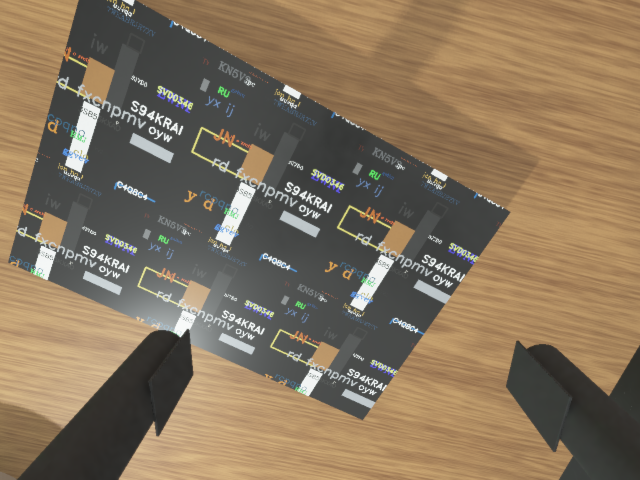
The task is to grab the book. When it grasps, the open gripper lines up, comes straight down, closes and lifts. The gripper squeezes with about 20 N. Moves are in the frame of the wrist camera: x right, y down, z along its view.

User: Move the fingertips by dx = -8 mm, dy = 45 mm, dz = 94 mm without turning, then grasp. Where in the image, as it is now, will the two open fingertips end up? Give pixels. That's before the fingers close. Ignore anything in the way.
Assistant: [239, 376] and [406, 382]

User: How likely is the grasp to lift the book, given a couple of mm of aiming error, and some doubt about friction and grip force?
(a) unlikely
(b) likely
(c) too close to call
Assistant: a
